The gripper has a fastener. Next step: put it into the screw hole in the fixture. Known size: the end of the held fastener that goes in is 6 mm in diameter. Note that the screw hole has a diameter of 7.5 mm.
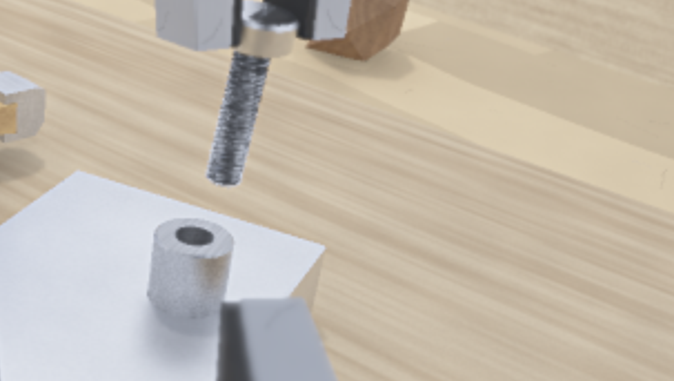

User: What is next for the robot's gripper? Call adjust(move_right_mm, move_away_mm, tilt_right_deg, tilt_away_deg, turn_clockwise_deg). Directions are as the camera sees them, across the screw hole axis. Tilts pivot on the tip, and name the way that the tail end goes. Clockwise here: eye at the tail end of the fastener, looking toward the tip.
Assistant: adjust(-3.5, 16.1, -4, 2, 0)
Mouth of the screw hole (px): [194, 236]
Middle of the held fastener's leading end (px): [222, 179]
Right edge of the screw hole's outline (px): [214, 238]
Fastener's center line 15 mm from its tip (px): [243, 93]
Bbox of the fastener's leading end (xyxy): [205, 170, 240, 188]
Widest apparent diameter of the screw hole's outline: 40 px
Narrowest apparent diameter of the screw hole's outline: 19 px
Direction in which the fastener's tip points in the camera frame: [-0.15, 0.81, 0.57]
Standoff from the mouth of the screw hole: 19.6 mm
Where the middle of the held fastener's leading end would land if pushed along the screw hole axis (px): [207, 282]
